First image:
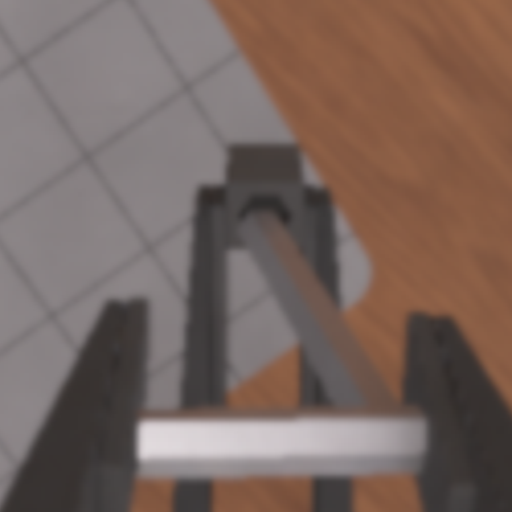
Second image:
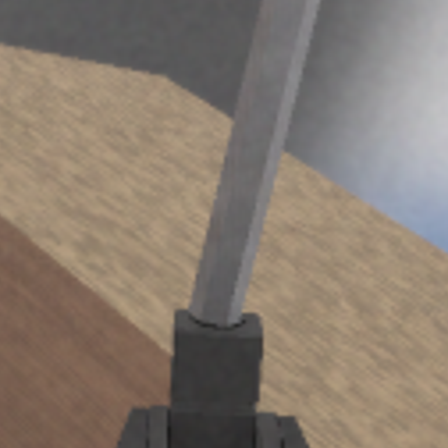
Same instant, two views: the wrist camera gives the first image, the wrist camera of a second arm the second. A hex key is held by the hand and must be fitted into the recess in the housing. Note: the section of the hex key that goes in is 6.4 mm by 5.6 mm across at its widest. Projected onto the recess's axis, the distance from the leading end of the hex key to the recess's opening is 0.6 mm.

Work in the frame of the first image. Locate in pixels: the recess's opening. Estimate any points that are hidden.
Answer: (265, 216)
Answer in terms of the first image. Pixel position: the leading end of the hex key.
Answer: (259, 229)
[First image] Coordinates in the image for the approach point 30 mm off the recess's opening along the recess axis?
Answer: (267, 284)
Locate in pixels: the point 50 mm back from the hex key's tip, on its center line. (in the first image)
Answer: (342, 365)
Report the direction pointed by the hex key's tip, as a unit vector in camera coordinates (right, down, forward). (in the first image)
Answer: [-0.08, -0.24, 0.97]
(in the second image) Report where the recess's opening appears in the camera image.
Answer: (218, 320)
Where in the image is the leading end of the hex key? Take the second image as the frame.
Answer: (212, 319)
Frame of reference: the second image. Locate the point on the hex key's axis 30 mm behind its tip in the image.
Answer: (271, 79)
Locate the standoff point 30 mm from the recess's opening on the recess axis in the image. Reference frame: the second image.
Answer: (233, 76)
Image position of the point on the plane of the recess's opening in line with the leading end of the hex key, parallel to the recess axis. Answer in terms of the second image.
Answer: (212, 324)
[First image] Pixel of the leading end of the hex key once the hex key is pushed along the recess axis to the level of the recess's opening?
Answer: (259, 228)
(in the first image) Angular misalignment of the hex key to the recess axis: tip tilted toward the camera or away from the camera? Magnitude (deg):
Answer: toward, 1.2°
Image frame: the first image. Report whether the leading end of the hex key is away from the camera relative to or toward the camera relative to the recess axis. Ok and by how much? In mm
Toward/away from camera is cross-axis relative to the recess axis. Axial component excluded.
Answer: away, 1.8 mm
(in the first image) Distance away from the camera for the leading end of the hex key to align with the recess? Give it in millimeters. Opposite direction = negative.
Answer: -1.8
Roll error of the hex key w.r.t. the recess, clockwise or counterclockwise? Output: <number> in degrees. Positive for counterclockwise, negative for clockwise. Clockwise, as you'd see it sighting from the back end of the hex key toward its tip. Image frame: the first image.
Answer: -2.2
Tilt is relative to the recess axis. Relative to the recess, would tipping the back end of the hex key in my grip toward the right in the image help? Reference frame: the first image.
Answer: No
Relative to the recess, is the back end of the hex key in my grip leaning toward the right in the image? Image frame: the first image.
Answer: Yes
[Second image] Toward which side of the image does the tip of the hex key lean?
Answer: Left
